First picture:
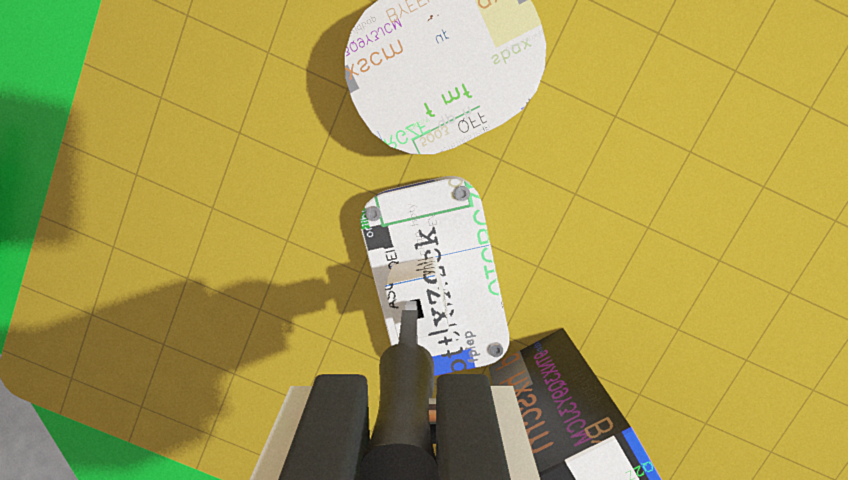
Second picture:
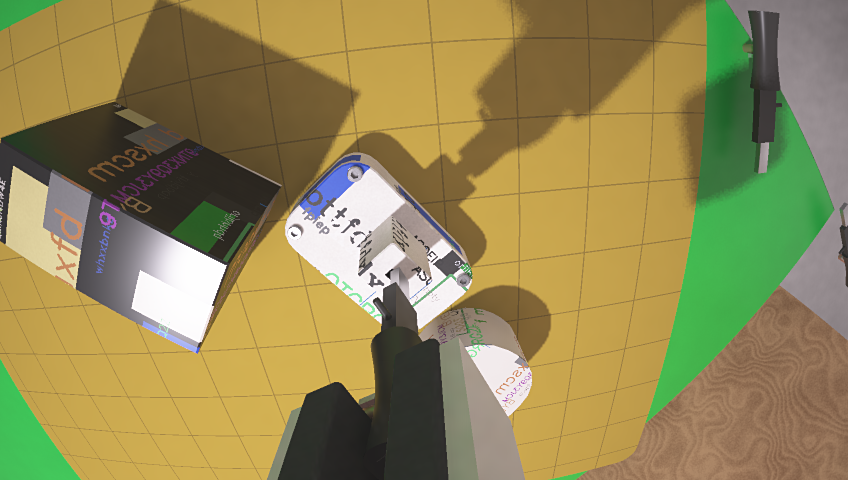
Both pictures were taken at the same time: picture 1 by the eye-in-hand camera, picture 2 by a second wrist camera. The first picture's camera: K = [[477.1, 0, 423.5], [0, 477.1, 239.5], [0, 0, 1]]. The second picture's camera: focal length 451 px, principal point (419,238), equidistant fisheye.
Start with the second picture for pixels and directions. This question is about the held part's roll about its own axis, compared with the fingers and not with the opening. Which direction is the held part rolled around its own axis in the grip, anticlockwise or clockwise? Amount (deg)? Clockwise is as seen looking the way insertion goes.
0°

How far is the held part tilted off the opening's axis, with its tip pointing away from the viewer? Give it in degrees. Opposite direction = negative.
1

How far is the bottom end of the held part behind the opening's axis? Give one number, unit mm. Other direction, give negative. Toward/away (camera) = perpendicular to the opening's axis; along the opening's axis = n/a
-0.8

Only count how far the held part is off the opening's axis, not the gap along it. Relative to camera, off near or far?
Near

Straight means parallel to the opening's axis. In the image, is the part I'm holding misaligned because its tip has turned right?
Yes

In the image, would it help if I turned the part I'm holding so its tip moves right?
No

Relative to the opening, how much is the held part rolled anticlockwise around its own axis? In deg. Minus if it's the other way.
-13

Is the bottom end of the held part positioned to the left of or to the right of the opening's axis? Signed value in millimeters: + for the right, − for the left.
1.3

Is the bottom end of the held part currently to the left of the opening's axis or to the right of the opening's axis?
Right
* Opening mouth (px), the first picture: (416,309)
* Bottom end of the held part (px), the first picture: (411,310)
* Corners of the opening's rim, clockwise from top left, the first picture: (408,300), (420,298), (424,317), (413,320)
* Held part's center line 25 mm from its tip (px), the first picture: (408,349)
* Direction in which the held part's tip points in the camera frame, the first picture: [0.00, -0.22, 0.97]
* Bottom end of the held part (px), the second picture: (399,276)
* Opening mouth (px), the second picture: (395,277)
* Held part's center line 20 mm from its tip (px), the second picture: (400,312)
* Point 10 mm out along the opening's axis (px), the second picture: (396,294)
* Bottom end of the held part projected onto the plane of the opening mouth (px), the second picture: (399,275)
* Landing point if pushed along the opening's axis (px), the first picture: (411,309)
